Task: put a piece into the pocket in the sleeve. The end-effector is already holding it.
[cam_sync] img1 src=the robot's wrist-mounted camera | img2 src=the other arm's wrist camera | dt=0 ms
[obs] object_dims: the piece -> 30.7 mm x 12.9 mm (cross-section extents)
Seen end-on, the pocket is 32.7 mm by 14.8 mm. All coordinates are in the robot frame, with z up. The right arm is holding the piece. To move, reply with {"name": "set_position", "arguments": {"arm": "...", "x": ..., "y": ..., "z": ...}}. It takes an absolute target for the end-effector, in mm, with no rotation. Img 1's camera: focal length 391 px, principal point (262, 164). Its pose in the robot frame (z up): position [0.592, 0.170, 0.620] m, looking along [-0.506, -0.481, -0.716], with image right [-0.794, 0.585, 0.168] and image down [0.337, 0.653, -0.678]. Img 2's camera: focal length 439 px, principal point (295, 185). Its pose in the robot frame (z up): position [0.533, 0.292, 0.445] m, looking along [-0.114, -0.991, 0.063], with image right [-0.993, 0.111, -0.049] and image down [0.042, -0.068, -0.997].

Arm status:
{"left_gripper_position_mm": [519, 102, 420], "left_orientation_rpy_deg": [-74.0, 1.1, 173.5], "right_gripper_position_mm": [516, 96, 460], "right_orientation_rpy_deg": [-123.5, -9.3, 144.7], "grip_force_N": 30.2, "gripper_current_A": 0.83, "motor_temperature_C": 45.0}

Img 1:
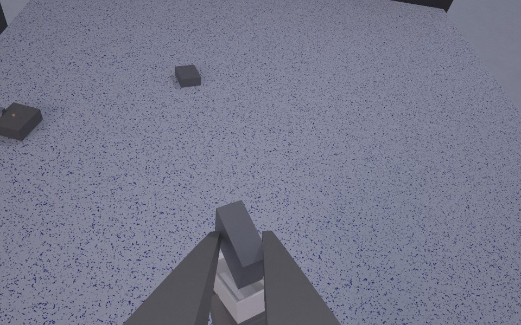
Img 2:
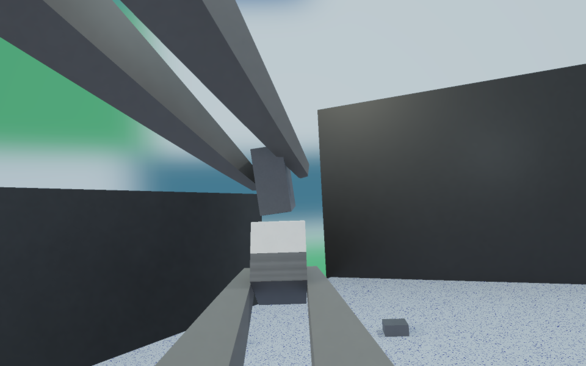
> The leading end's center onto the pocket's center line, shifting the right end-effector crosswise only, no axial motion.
{"name": "set_position", "arguments": {"arm": "right", "x": 516, "y": 93, "z": 459}}
